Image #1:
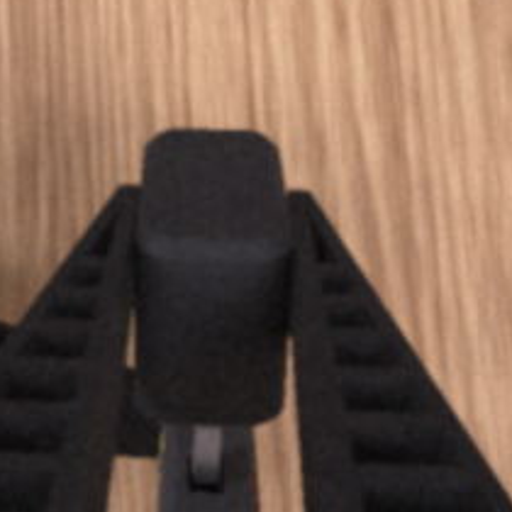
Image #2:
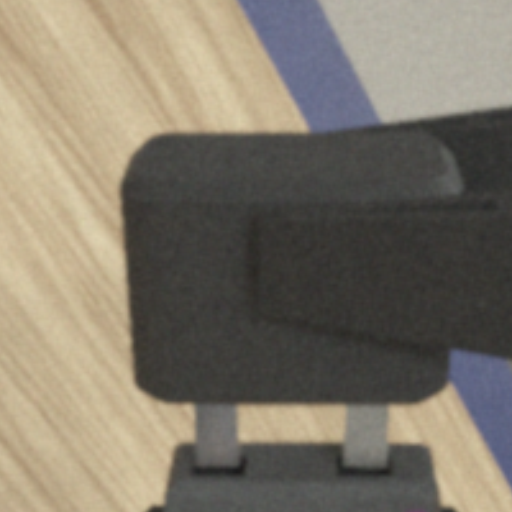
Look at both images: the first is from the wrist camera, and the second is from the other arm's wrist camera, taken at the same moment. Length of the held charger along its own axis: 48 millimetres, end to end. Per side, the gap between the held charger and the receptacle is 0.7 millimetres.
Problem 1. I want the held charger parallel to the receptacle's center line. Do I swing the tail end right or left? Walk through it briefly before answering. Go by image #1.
Tip at (205, 427)
30 mm back along its center line: (210, 277)
If it were straight, that would be at (224, 278)
The difference has a component of 13.9 px left
At about 5.99 px/mm, that's 13.9 / 5.99 = 2.3 mm
Its tail end leans asin(2.3 / 30) = 4° that way, so its tip points right
Final answer: Right

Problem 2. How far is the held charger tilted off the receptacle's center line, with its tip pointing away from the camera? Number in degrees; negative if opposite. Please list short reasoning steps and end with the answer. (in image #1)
If it were straight, the held charger would be seen about 52° from end-on
It's seen about 52° from end-on
Its tail end leans 52 - 52 = 0°
Final answer: 0

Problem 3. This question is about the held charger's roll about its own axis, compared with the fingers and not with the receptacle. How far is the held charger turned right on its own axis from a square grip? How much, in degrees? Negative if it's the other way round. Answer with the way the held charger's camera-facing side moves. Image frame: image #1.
2
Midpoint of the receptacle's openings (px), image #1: (204, 430)
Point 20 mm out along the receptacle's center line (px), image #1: (216, 333)
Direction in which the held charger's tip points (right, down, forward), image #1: [-0.03, 0.95, 0.31]
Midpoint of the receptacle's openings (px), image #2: (291, 465)
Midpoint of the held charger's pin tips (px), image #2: (291, 461)
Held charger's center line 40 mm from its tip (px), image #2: (290, 213)
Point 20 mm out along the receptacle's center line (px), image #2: (291, 344)
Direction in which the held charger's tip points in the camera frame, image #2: [0.01, 0.89, 0.46]
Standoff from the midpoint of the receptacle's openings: 0.7 mm
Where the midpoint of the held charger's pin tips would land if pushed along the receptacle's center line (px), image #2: (291, 465)
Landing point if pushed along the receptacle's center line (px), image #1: (204, 430)

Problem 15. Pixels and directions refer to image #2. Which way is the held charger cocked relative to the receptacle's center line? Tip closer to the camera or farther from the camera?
Farther

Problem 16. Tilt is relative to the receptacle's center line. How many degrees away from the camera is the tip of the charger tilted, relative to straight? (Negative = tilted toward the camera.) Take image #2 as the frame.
4°
